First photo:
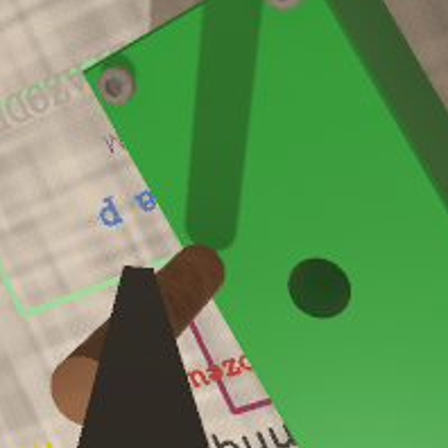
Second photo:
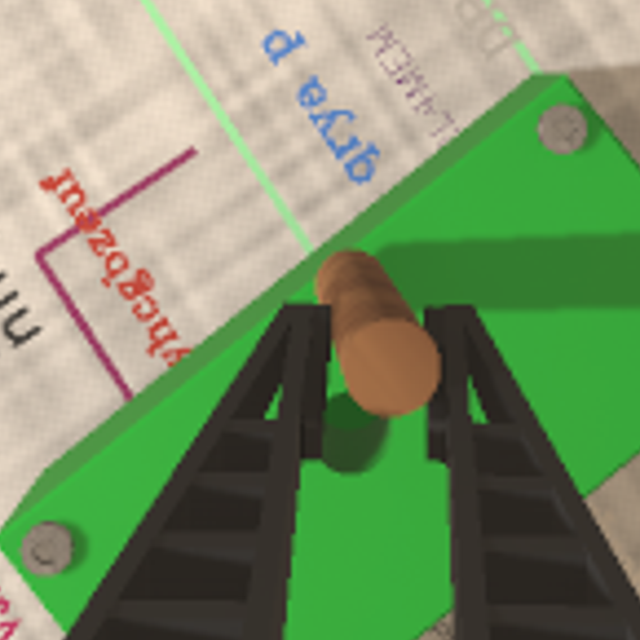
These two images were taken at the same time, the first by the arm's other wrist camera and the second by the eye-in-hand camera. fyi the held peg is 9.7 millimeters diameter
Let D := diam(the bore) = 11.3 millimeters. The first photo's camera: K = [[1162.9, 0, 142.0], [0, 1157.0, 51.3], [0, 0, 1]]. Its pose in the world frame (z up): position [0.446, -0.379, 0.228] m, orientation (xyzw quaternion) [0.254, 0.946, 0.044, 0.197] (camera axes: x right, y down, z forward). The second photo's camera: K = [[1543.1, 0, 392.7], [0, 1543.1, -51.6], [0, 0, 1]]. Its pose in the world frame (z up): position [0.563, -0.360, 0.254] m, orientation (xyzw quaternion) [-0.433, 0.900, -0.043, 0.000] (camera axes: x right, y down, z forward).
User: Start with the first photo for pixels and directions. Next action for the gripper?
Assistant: Tilt the held peg's back end 3.7° toward the bottom of the picture, pivoting on its tip. Shift the held peg 20.6 mm to the right and 2.3 mm toward the bottom of the picture. Then guide it straight in.
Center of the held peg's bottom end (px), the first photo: [199, 270]
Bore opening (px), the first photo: [319, 288]
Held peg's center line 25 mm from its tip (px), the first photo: [154, 317]
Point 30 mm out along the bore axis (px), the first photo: [277, 361]
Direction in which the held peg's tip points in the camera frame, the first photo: [0.33, -0.12, 0.94]
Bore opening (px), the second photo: [351, 432]
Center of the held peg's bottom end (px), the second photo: [351, 285]
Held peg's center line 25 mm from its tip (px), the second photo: [367, 317]
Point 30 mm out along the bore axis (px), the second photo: [353, 492]
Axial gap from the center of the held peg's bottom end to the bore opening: 5.0 mm
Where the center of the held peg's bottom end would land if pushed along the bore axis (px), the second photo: [350, 280]
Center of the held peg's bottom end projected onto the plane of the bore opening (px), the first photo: [207, 260]
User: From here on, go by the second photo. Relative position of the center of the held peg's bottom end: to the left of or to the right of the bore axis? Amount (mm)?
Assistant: Left, 0.1 mm
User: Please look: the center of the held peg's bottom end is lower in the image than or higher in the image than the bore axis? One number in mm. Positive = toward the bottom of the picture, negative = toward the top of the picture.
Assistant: -20.7
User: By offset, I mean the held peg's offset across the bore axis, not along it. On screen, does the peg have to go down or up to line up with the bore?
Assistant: Down
